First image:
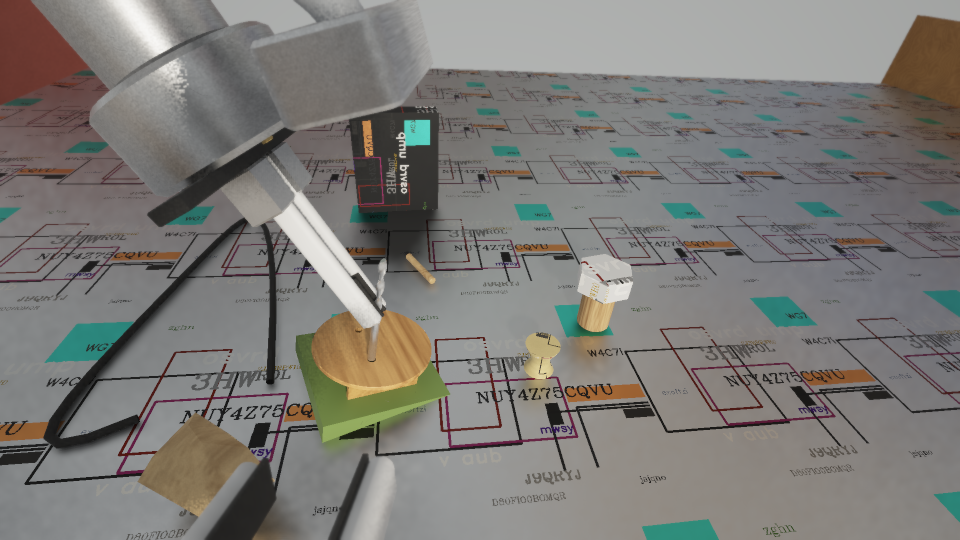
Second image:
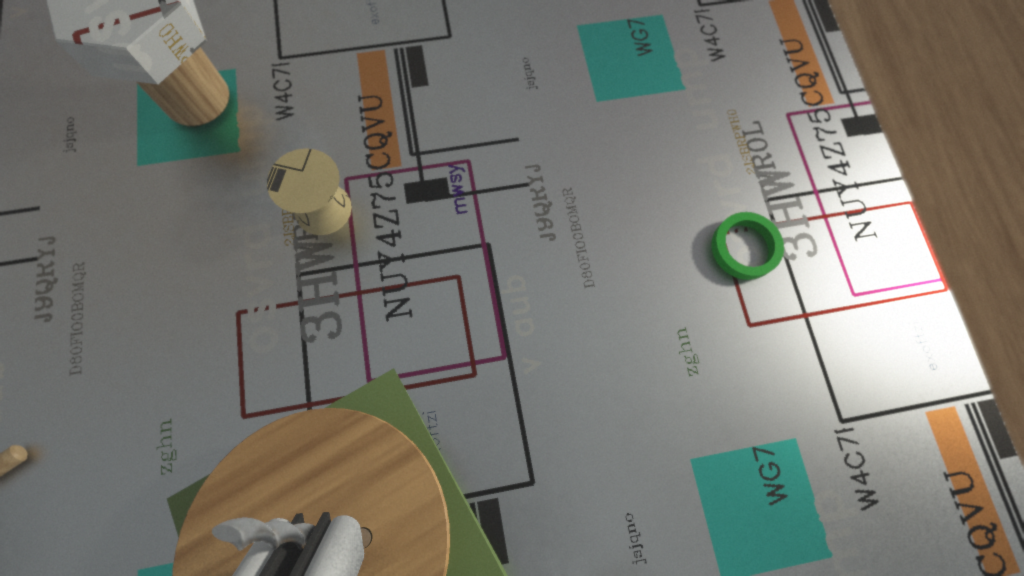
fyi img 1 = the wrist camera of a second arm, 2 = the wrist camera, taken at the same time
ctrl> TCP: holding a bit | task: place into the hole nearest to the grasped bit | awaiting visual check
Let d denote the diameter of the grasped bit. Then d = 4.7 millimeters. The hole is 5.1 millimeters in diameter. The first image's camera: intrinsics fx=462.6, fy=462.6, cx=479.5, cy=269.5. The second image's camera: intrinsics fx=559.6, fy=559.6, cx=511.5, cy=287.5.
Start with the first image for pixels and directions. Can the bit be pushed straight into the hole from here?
Yes. It's lined up and straight, so guide it straight in.
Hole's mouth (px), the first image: (371, 359)
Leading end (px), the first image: (371, 358)
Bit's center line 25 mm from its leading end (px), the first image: (375, 325)
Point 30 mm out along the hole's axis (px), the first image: (376, 318)
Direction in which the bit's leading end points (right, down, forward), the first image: [-0.21, 0.84, 0.50]
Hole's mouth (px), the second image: (362, 537)
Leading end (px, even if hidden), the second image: (362, 538)
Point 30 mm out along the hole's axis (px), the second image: (320, 536)
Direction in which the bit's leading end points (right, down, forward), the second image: [0.05, 0.42, 0.91]
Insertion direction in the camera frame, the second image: [0.05, 0.42, 0.91]
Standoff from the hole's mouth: 0.2 mm
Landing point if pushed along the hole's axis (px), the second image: (362, 538)
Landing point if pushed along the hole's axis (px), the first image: (371, 359)
